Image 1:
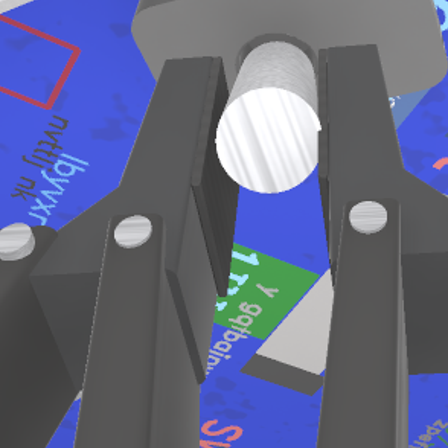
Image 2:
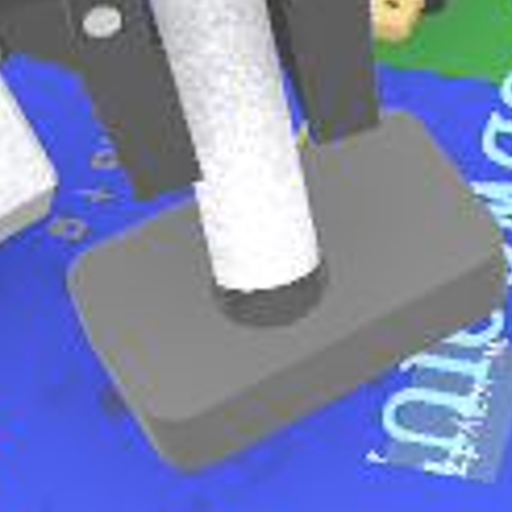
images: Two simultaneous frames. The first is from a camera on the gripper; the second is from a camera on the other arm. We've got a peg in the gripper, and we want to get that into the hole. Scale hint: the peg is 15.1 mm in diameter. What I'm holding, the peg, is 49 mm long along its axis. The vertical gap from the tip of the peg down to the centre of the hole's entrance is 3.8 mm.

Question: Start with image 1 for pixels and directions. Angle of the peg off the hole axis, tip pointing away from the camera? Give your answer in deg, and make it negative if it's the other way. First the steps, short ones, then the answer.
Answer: If it were straight, the peg would be seen about 40° from end-on
It's seen about 10° from end-on
Its back end leans 40 - 10 = 30° towards the camera, so its tip points away from the camera
So: 30
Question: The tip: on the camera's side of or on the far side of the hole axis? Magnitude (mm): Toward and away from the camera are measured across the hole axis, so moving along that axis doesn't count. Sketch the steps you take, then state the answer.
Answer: Image 1: tip at (277, 78), hole at (276, 66)
Image 2: tip at (267, 267), hole at (270, 282)
Let g be the gap along the axis, d the offset away from image 1's camera, and s the offset to the right in image 1
s ≈ 0.2 mm
In image 1 it looks 2.5 mm out along the axis: 0.63 g + 0.78 d = 2.5
In image 2 it looks 2.2 mm out along the axis: 0.6 g - 0.79 d - 0.09 s = 2.2
Solving: g = 3.8 mm, d = 0.1 mm
So: 0.1 mm to the far side
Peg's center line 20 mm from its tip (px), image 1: (274, 99)
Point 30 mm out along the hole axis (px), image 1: (269, 175)
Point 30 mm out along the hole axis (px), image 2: (235, 154)
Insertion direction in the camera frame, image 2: [0.01, 0.62, 0.78]
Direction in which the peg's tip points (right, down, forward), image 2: [0.12, 0.92, 0.38]
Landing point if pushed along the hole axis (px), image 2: (271, 282)
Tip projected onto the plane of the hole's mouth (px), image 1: (277, 66)
